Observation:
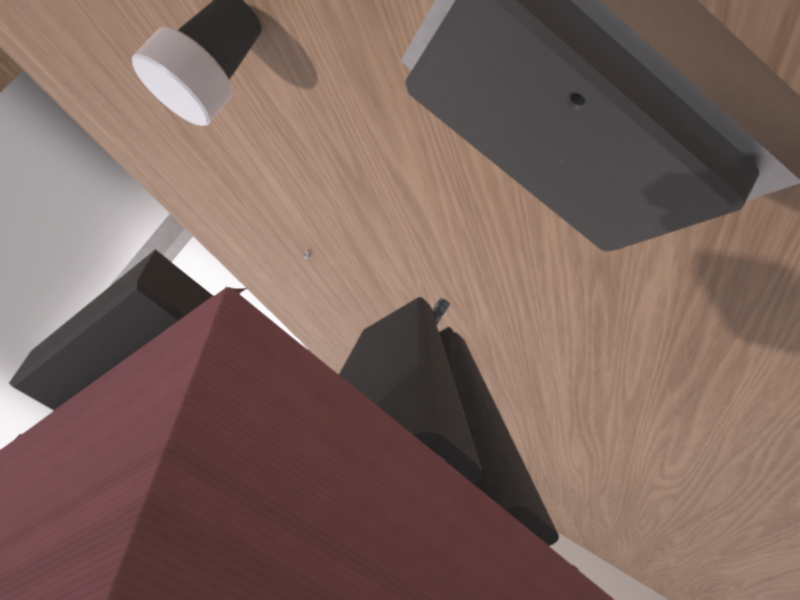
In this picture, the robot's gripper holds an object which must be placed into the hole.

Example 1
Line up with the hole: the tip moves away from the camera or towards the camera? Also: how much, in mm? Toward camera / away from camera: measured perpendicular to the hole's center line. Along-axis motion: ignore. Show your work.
Tip at (445, 301), hole at (576, 101)
Gap along the axis ≈ 58.1 mm
Pushed straight in, it lands at (573, 101)
Its miss has a component of 1.7 px away from the camera
Scale that way ≈ 2.95 px/mm
Offset = 1.7 / 2.95 = 0.6 mm
Final answer: Towards, 0.6 mm
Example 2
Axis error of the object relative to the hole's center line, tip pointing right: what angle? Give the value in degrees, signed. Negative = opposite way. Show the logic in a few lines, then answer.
Tip at (445, 301)
10 mm back along its center line: (418, 340)
If it were straight, that would be at (419, 341)
The difference has a component of 1.0 px left
At about 4.94 px/mm, that's 1.0 / 4.94 = 0.2 mm
Its back end leans asin(0.2 / 10) = 1° that way, so its tip points right
Final answer: +1
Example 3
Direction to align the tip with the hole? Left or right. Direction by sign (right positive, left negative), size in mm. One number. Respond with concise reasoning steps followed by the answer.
Tip at (445, 301), hole at (576, 101)
Gap along the axis ≈ 58.1 mm
Pushed straight in, it lands at (573, 101)
Its miss has a component of 1.8 px left
Scale that way ≈ 4.31 px/mm
Offset = 1.8 / 4.31 = 0.4 mm
Final answer: +0.4
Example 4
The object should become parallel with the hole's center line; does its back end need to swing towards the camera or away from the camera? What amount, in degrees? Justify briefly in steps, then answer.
Tip at (445, 301)
10 mm back along its center line: (418, 340)
If it were straight, that would be at (419, 341)
The difference has a component of 0.1 px towards the camera
At about 1.12 px/mm, that's 0.1 / 1.12 = 0.1 mm
Its back end leans asin(0.1 / 10) = 1° that way, so its tip points away from the camera
Final answer: Away, 1°
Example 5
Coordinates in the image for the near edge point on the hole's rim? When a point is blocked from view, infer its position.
(579, 96)
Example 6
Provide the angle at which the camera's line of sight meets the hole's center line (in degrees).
51°
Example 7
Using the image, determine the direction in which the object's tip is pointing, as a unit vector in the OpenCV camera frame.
[0.55, -0.79, 0.28]
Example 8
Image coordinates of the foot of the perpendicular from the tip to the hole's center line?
(447, 301)
